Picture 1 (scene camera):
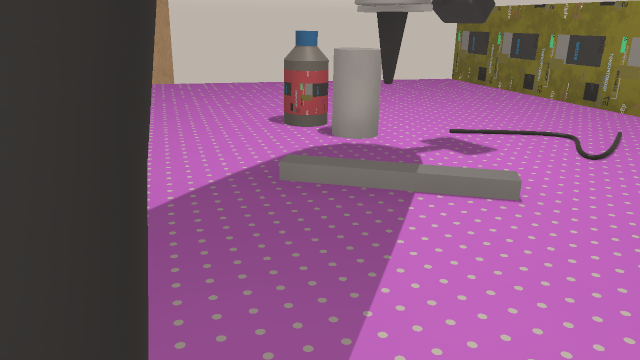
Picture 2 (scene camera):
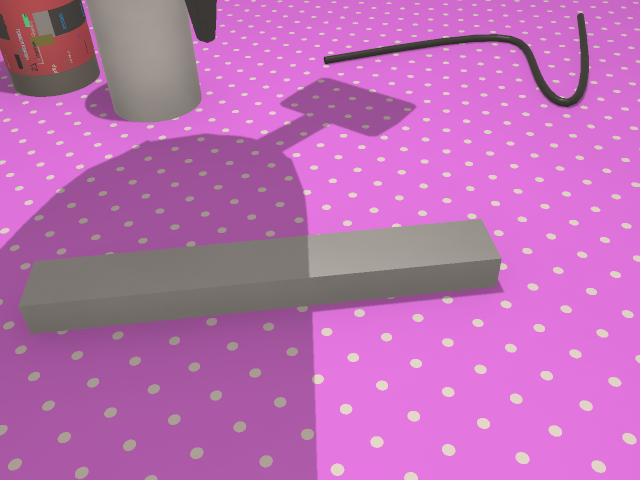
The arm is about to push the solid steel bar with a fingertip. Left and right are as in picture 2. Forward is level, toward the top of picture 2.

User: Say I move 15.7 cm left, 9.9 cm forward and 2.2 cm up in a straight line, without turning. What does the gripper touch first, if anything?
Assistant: Nothing
